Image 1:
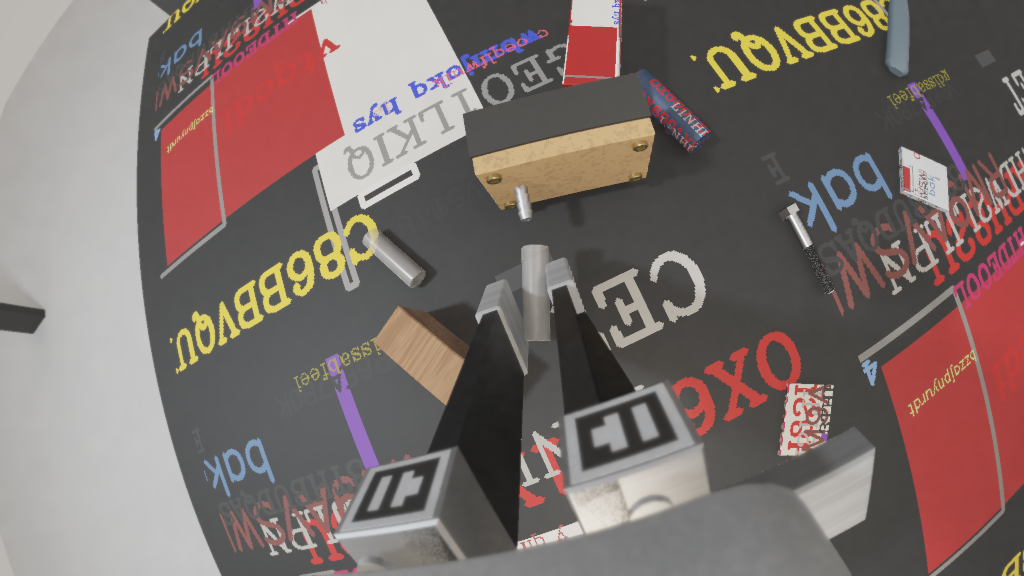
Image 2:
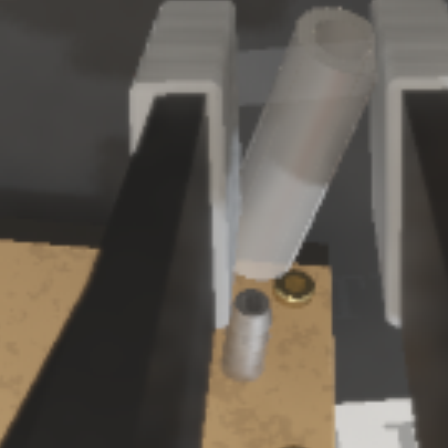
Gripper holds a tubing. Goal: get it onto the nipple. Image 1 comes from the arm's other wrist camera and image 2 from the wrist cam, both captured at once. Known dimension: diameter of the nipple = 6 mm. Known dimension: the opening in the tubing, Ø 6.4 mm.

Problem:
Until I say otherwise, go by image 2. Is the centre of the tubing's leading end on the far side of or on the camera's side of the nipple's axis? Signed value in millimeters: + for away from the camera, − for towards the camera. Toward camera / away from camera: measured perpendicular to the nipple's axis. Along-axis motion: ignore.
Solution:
-1.2

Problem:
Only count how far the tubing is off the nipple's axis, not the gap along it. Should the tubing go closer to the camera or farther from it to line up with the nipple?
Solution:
Farther

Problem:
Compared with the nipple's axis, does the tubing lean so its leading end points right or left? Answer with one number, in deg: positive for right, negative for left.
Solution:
-10

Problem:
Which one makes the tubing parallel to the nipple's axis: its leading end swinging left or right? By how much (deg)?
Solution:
Right, 10°

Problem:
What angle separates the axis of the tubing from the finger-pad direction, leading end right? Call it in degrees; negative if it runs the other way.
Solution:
-18
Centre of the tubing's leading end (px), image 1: (535, 247)
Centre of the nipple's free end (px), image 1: (526, 219)
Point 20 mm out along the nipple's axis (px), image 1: (536, 269)
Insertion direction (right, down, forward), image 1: [-0.18, -0.97, 0.18]
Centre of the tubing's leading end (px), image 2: (252, 248)
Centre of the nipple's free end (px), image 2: (252, 302)
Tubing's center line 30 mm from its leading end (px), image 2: (328, 72)
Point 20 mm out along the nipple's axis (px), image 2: (269, 196)
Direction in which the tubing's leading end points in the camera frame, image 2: [-0.26, 0.72, 0.65]
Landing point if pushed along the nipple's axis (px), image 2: (243, 308)
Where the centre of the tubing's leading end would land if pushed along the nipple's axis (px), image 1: (529, 218)
